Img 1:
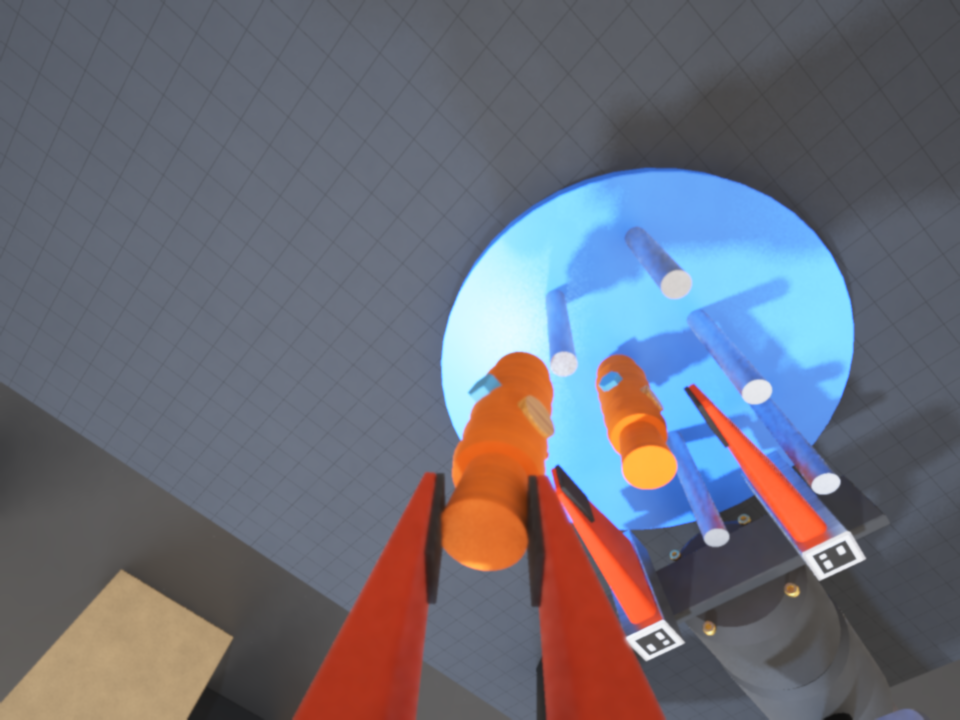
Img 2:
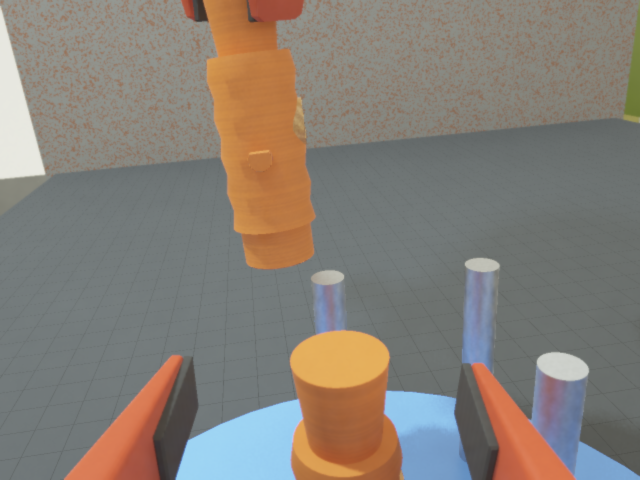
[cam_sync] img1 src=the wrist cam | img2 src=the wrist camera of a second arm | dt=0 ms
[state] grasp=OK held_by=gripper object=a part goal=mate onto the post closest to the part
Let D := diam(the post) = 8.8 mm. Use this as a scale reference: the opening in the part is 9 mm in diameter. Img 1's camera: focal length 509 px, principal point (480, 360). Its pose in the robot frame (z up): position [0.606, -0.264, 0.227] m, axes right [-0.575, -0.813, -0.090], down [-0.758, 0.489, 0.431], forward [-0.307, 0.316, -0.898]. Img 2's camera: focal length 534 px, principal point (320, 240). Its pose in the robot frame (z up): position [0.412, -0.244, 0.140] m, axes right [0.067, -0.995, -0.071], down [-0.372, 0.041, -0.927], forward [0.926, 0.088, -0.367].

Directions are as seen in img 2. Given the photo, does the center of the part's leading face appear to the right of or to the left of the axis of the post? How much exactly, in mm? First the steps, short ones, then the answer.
Leading end at (280, 257), post at (327, 277)
Gap along the axis ≈ 4.1 mm
Pushed straight on, it lands at (282, 270)
Its miss has a component of 44.8 px left
Scale that way ≈ 3.71 px/mm
Offset = 44.8 / 3.71 = 12.1 mm
Final answer: 12.1 mm left
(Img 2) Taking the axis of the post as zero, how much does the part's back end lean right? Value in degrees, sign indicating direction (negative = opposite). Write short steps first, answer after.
Leading end at (280, 257)
50 mm back along its center line: (250, 65)
If it were straight, that would be at (260, 64)
The difference has a component of 10.8 px left
At about 4.15 px/mm, that's 10.8 / 4.15 = 2.6 mm
Its back end leans asin(2.6 / 50) = 3° that way, so its leading end points right
Final answer: -3
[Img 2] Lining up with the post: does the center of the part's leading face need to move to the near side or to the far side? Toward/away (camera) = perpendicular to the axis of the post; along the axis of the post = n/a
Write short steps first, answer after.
Img 2: leading end at (280, 257), post at (327, 277)
Img 1: leading end at (520, 377), post at (563, 364)
Let g be the gap along the axis, d the offset away from img 2's camera, and s the offset to the right in img 2
s ≈ -12.1 mm
In img 2 it looks 6.4 mm out along the axis: 0.9 g + 0.43 d + 0.02 s = 6.4
In img 1 it looks 2.4 mm out along the axis: 0.44 g - 0.76 d - 0.48 s = 2.4
Solving: g = 4.1 mm, d = 6.9 mm
Final answer: near side
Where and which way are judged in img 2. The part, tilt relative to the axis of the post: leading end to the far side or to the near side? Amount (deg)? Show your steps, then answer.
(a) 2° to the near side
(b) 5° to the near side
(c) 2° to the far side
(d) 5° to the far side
If it were straight, the part would be seen about 67° from end-on
It's seen about 72° from end-on
Its back end leans 72 - 67 = 5° to the far side, so its leading end points to the near side
Final answer: b
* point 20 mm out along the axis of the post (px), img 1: (567, 395)
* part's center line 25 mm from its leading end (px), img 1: (511, 417)
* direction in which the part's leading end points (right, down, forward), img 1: [0.18, -0.41, 0.90]
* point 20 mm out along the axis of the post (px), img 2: (322, 205)
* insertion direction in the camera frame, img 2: [0.07, 0.93, 0.37]
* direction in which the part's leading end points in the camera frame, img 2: [0.13, 0.95, 0.29]
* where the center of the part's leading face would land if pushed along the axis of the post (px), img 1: (521, 371)
